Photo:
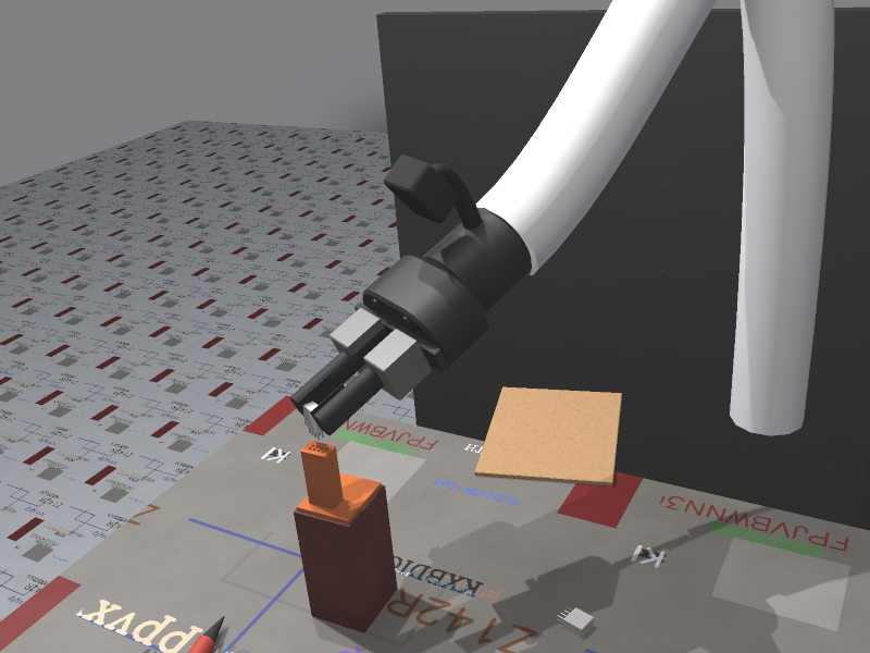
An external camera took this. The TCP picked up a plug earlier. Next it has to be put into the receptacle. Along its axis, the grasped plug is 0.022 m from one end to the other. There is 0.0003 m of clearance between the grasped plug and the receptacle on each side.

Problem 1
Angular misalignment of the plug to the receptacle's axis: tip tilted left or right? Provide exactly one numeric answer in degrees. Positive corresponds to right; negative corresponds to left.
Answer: -3

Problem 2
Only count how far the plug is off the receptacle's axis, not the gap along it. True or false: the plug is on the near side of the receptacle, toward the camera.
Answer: False

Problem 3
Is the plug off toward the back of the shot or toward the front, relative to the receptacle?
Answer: Toward the back

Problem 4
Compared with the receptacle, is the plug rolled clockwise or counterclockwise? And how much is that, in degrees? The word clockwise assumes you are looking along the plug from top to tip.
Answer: Clockwise, 24°

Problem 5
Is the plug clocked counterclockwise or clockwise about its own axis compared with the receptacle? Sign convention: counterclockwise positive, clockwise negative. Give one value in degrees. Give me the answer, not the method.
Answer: -24

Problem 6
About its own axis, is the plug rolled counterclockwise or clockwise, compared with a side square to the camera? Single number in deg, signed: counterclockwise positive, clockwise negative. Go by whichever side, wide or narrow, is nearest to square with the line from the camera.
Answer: 30
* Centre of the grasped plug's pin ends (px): [316, 434]
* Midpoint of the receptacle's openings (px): [318, 448]
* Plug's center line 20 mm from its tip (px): [314, 410]
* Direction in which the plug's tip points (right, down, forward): [0.01, 0.88, 0.47]
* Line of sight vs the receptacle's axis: 57°
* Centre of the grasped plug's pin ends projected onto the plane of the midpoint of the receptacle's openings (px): [317, 444]
